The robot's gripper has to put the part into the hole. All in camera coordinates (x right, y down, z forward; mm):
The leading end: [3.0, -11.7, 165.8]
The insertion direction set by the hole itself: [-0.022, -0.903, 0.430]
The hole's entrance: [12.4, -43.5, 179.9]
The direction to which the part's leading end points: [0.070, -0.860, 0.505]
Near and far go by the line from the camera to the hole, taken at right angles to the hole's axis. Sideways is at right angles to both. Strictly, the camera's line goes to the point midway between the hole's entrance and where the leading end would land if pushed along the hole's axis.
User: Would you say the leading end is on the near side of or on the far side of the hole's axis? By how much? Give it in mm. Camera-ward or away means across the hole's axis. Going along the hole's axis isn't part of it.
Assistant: Far side, 0.2 mm
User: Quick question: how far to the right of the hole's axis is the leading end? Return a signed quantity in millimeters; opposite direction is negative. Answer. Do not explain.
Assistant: -10.2
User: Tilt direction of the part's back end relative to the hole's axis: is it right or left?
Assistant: Left
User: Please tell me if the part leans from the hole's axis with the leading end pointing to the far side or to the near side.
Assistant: Far side
